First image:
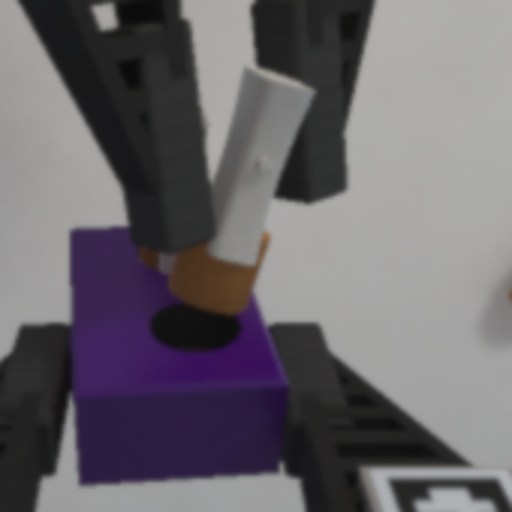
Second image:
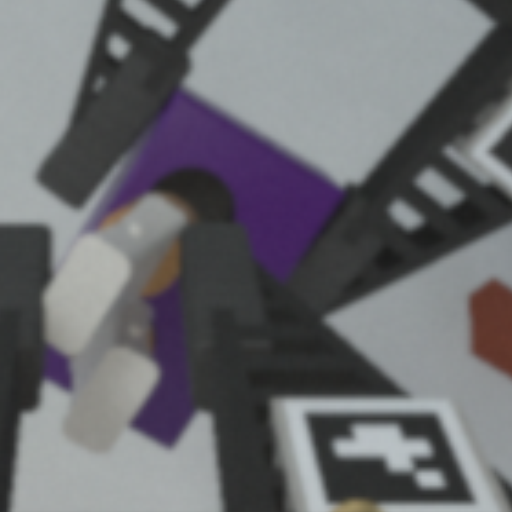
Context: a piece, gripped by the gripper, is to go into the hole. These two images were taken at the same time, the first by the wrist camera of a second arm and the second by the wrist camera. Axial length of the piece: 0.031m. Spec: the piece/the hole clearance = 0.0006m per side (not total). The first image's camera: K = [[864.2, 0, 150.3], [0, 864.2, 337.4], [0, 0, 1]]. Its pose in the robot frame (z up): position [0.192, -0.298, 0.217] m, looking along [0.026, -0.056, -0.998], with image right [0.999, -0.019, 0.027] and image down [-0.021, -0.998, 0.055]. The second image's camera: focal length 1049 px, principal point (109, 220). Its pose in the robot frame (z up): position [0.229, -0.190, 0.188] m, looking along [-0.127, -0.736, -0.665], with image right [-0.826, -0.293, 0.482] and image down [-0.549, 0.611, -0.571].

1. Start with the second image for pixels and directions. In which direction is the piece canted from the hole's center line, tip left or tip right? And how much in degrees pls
right, 19°
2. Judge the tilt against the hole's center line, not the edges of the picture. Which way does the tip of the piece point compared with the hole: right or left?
Right
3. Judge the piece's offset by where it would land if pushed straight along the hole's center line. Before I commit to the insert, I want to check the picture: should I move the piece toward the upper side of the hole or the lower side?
Move it toward the upper side in the picture.
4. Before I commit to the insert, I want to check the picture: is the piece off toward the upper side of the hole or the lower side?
It's off toward the lower side in the picture.
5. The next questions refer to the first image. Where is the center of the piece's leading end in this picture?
(206, 296)
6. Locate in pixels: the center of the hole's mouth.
(195, 326)
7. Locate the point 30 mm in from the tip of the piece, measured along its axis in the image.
(274, 88)
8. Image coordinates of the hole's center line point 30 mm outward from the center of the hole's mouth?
(201, 117)
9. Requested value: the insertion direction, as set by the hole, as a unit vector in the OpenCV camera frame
[0.00, 0.83, 0.56]
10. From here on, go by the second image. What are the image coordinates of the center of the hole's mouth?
(190, 212)
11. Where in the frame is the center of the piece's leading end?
(161, 233)
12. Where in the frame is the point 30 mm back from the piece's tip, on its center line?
(84, 292)
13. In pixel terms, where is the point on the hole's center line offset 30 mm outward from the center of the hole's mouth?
(208, 272)
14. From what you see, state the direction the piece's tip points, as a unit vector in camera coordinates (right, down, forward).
[0.34, -0.21, 0.92]
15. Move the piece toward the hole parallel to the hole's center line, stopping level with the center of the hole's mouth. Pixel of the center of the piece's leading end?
(160, 230)
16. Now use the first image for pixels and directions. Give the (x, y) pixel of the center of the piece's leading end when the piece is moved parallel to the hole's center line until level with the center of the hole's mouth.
(206, 308)
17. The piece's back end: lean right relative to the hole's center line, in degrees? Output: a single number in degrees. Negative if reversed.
15
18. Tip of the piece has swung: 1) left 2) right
1
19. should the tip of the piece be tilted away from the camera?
yes
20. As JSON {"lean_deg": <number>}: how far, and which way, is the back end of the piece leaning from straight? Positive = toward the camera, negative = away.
{"lean_deg": -12}
